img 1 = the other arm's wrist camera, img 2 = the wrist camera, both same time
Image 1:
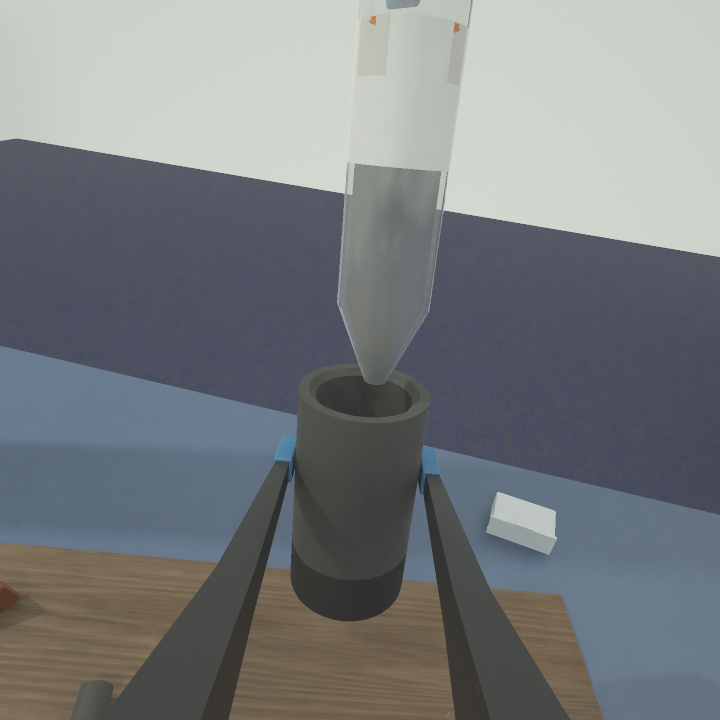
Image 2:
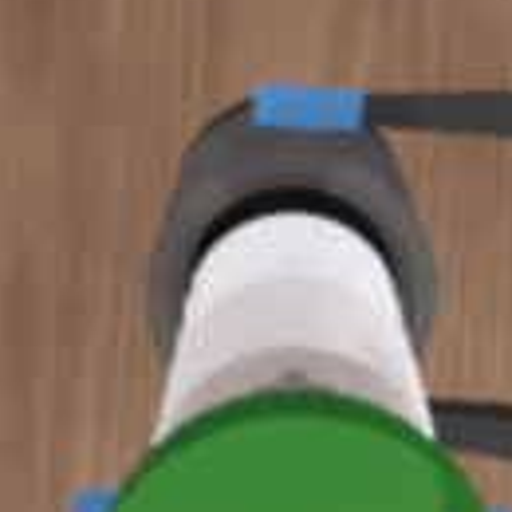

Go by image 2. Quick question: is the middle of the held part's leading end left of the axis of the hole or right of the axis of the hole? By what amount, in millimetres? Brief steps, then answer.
Leading end at [291, 279], hole at [291, 295]
Gap along the axis ≈ 3.3 mm
Pushed straight in, it lands at [291, 274]
Its miss has a component of 0.4 px left
Scale that way ≈ 7.62 px/mm
Offset = 0.4 / 7.62 = 0.1 mm
Answer: Left, 0.1 mm
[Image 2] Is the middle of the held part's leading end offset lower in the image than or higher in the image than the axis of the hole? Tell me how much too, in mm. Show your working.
Leading end at [291, 279], hole at [291, 295]
Gap along the axis ≈ 3.3 mm
Pushed straight in, it lands at [291, 274]
Its miss has a component of 20.8 px up in the image
Scale that way ≈ 7.47 px/mm
Offset = 20.8 / 7.47 = 2.8 mm
Answer: Higher, 2.8 mm
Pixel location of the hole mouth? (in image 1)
[364, 389]
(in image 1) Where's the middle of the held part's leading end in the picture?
[375, 380]
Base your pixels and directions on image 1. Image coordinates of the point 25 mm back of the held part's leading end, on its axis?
[383, 297]
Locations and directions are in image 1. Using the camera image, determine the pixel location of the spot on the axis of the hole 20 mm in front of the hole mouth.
[370, 325]
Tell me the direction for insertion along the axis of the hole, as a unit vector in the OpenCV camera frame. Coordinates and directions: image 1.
[-0.08, 0.92, 0.38]
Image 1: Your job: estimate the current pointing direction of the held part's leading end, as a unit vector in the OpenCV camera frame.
[-0.08, 0.92, 0.38]
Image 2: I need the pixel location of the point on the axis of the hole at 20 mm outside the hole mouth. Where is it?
[292, 330]
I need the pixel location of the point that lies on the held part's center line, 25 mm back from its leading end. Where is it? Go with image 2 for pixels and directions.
[292, 324]
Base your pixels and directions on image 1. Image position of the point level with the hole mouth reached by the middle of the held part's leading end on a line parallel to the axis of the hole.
[373, 390]
